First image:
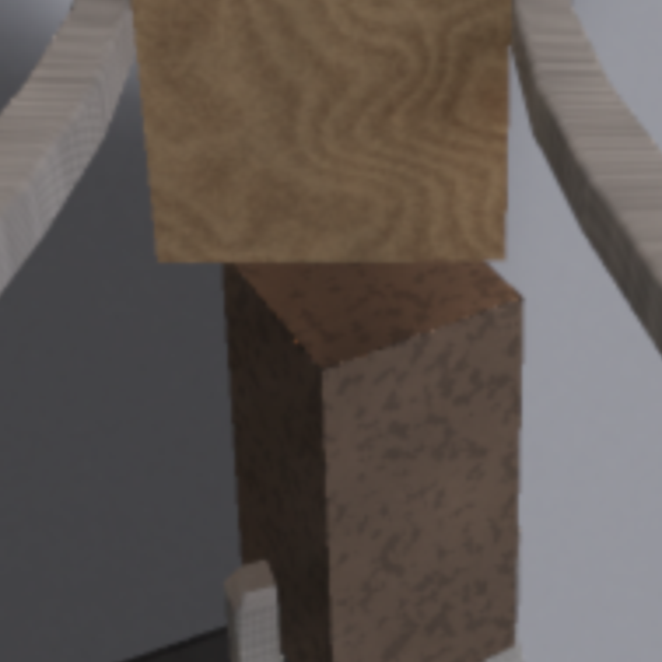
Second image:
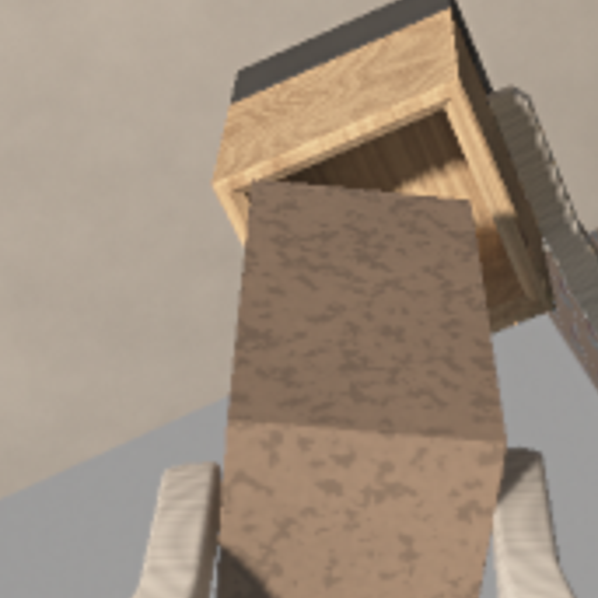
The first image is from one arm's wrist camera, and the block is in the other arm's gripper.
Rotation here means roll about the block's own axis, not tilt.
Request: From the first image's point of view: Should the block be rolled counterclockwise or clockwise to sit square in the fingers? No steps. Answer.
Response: clockwise

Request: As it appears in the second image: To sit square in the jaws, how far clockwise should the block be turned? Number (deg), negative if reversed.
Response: -10
